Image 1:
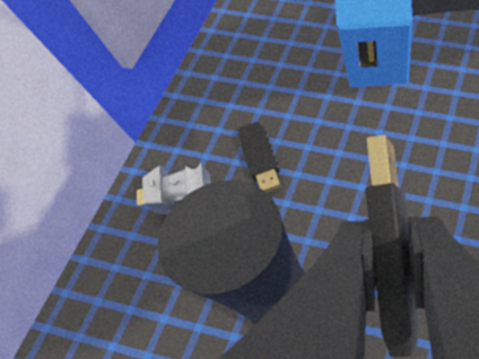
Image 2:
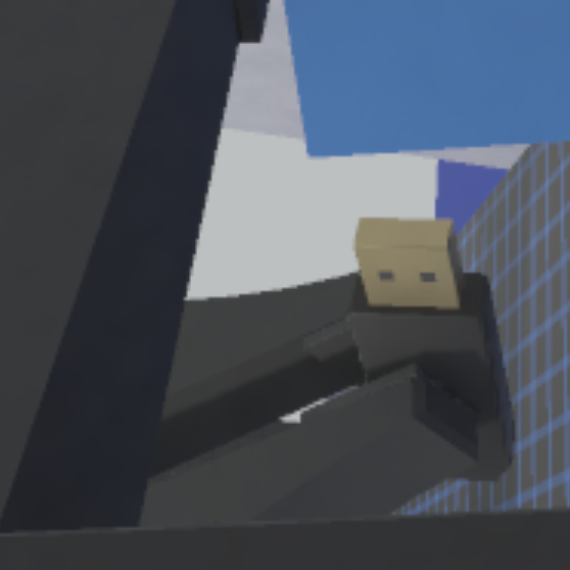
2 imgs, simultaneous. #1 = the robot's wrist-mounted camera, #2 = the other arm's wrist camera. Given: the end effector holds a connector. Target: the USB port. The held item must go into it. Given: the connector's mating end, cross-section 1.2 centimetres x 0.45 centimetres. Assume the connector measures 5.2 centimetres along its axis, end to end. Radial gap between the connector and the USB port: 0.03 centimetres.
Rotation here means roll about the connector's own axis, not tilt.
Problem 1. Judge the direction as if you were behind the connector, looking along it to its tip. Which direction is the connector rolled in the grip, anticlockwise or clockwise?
Anticlockwise

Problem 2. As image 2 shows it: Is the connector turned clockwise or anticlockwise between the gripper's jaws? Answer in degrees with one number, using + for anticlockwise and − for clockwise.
-10
